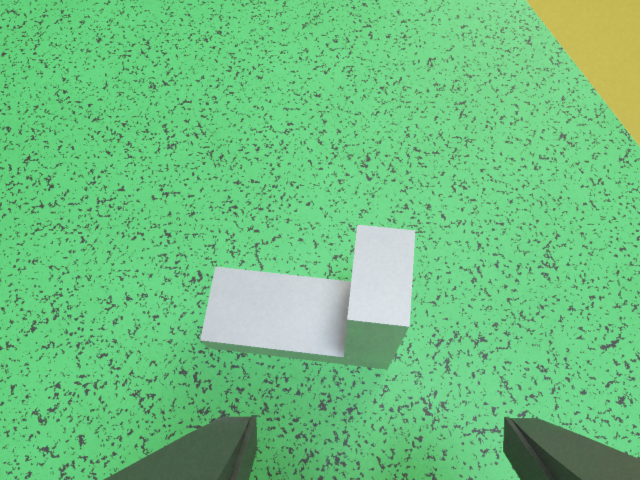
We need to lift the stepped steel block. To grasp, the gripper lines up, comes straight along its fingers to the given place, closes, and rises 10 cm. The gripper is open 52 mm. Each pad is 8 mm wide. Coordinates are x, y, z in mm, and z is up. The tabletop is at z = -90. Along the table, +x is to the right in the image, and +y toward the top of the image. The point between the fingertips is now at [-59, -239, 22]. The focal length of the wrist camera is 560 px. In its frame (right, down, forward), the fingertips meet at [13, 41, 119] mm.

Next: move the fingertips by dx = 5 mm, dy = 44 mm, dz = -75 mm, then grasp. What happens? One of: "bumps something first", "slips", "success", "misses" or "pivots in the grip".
success

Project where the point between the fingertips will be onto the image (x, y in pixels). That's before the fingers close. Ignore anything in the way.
[371, 320]

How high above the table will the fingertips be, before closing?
37 mm

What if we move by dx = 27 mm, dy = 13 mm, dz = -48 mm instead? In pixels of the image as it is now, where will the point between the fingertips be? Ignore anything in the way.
[457, 398]

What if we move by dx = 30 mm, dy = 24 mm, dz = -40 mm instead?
[466, 357]
